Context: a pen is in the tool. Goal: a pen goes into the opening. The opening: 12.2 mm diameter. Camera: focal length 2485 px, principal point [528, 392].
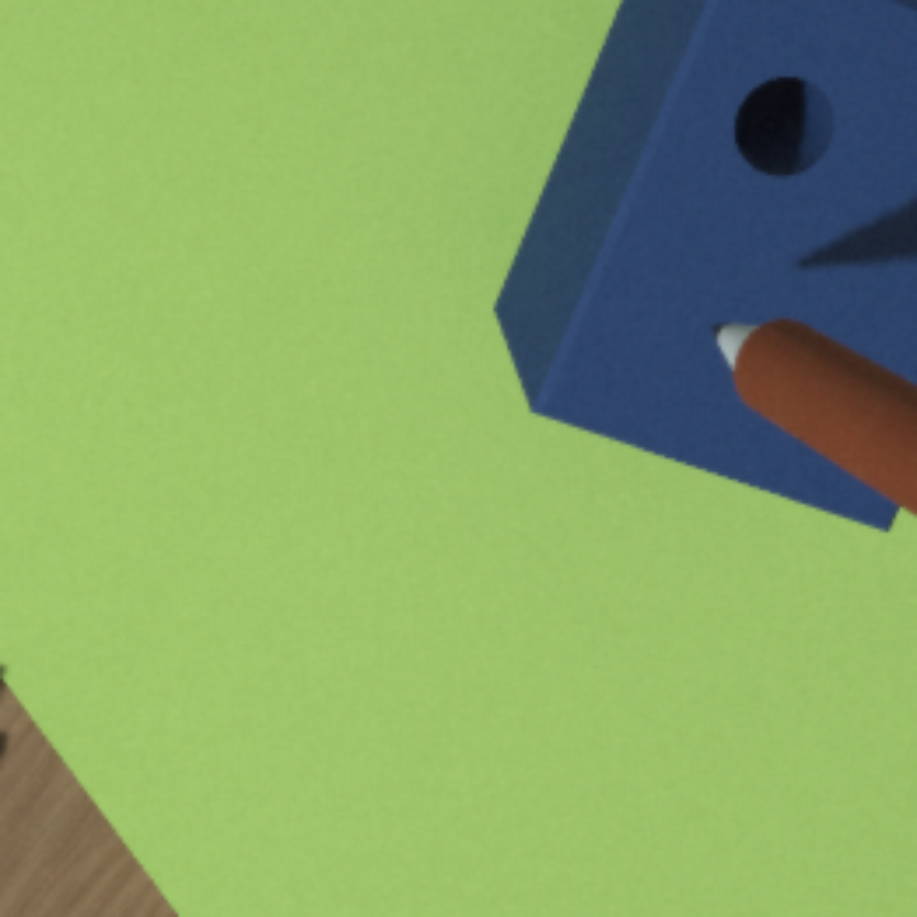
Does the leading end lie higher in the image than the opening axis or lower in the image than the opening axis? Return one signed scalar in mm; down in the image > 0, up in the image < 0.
+19.5
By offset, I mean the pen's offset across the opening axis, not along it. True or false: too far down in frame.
True
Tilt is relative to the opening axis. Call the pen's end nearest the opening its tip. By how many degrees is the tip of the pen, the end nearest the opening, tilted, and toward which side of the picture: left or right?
9° to the left
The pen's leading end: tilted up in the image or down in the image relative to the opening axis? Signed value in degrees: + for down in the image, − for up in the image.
+6
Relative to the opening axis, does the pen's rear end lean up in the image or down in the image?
Up
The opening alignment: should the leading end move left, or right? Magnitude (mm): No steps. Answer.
10.9 mm right
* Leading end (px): [716, 329]
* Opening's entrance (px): [784, 126]
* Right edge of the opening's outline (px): [834, 125]
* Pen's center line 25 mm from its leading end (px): [800, 379]
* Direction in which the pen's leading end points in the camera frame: [-0.29, -0.24, 0.93]
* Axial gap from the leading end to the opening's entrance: 15.9 mm
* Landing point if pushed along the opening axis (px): [690, 286]
